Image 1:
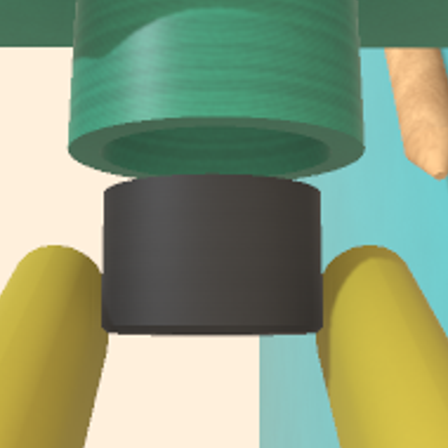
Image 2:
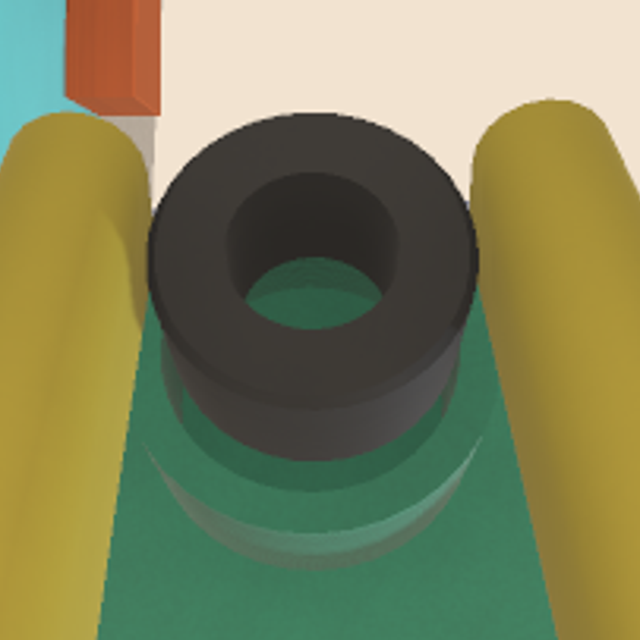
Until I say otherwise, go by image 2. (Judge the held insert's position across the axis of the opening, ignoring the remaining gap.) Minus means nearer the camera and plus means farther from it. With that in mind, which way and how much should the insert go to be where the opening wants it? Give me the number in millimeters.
-0.8 mm

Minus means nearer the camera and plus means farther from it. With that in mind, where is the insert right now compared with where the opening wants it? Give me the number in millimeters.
+0.8 mm
